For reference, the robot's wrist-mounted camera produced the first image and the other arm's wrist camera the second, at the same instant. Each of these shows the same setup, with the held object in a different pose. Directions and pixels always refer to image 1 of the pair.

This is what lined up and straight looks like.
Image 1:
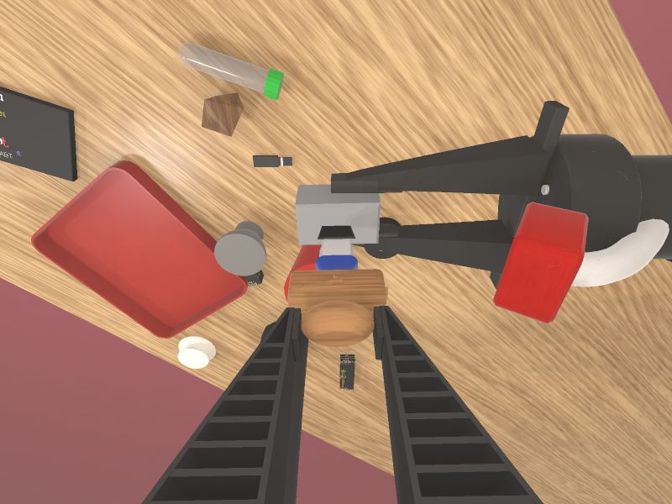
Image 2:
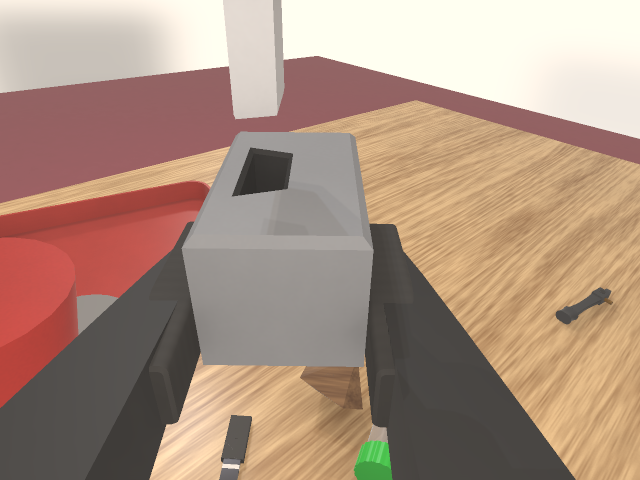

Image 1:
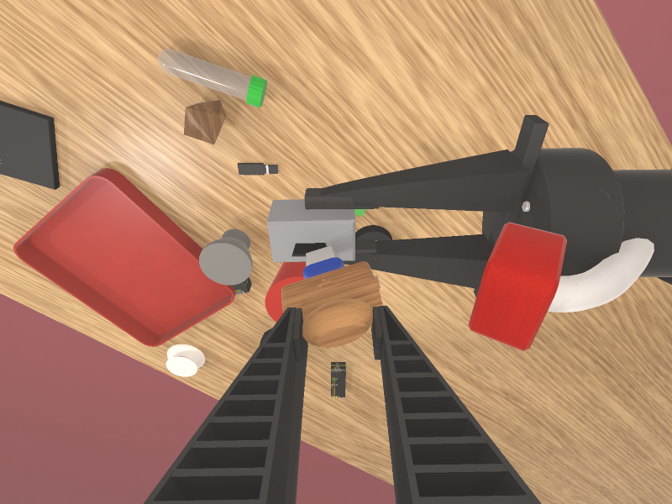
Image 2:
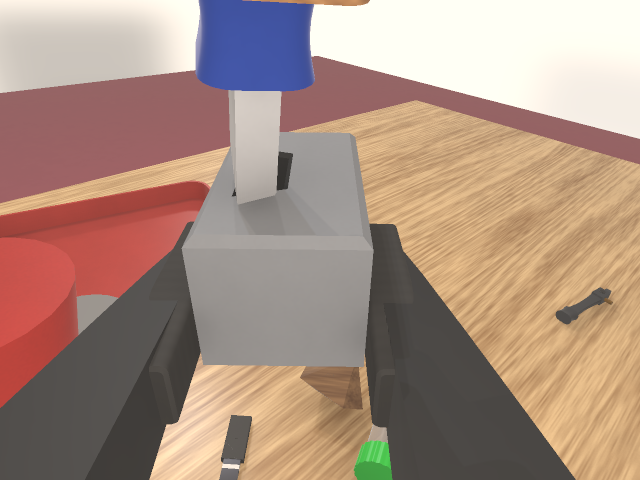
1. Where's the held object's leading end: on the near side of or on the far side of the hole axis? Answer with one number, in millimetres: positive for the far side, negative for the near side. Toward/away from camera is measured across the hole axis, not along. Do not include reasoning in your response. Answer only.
1
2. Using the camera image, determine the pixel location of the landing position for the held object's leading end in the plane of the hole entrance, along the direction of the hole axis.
(320, 252)
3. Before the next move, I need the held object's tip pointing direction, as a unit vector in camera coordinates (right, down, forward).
[-0.17, -0.51, 0.85]
